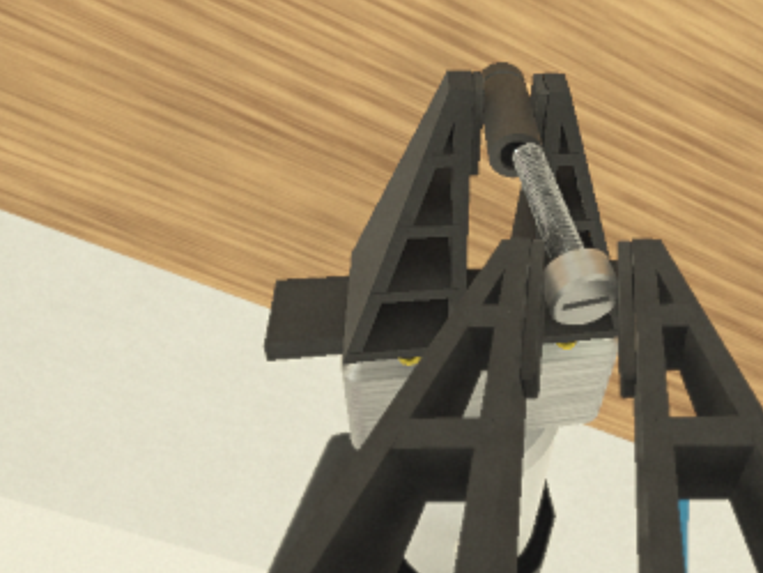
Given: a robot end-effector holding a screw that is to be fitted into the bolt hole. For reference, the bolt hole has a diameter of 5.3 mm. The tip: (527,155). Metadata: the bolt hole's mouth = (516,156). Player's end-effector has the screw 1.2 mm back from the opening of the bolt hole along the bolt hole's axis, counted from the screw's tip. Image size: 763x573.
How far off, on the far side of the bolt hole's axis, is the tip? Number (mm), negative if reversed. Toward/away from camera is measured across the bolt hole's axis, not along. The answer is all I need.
-0.6

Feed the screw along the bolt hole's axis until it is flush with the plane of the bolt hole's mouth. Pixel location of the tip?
(526,150)

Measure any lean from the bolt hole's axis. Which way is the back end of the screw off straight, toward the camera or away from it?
Away from the camera, by 3°.

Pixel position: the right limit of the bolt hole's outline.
(532,152)

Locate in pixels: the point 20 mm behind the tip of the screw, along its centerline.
(563,244)

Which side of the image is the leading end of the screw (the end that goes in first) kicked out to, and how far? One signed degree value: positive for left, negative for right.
6°

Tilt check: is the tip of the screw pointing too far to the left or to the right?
left

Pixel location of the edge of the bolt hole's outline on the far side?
(519,168)

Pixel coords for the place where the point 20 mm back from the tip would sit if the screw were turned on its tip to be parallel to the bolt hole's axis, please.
(547,242)

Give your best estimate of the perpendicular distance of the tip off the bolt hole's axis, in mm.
1.8 mm
